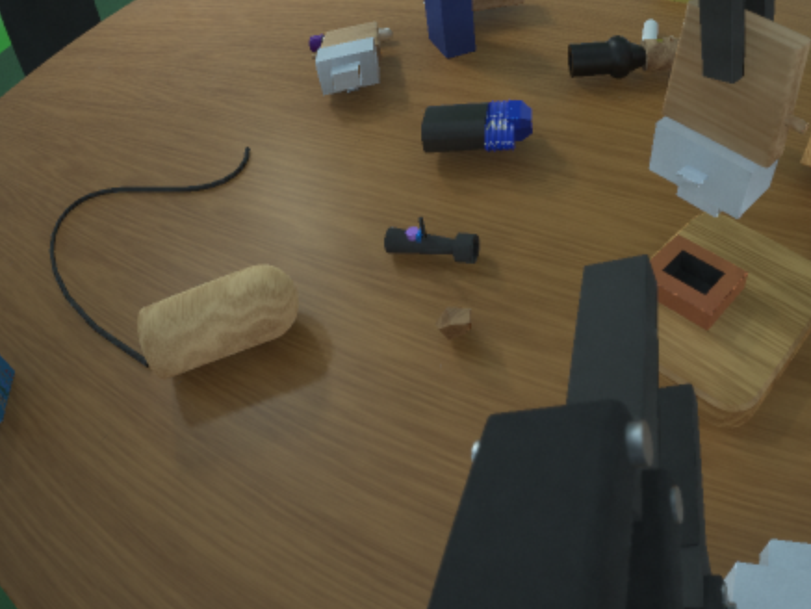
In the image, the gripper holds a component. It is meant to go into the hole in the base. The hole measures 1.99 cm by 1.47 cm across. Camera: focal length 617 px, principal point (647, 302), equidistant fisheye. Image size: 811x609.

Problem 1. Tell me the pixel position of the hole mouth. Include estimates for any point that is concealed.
(693, 271)
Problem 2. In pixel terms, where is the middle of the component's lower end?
(704, 198)
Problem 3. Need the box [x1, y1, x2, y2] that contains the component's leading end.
[677, 181, 731, 217]
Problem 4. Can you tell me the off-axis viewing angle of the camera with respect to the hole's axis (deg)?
44
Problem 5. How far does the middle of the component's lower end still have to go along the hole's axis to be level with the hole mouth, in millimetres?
23.8 mm
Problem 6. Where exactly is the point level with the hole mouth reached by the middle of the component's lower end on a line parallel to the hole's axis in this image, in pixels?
(696, 244)
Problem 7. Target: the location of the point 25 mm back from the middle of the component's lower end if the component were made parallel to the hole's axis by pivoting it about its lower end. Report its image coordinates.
(714, 144)
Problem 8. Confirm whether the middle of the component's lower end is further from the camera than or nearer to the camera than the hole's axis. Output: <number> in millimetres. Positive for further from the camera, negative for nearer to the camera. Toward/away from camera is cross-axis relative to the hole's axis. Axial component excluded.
+15.1
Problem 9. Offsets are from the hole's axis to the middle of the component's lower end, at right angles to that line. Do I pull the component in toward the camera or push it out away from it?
Pull it in toward the camera, 15.1 mm.
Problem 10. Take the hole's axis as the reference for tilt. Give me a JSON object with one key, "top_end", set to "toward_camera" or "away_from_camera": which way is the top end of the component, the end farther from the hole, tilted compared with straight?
{"top_end": "toward_camera"}
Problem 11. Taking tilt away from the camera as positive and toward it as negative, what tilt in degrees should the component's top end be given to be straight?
+2°
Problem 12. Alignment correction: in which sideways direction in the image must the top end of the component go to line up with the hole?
Left
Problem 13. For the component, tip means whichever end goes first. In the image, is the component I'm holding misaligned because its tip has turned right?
No
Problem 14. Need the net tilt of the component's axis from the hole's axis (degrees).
4
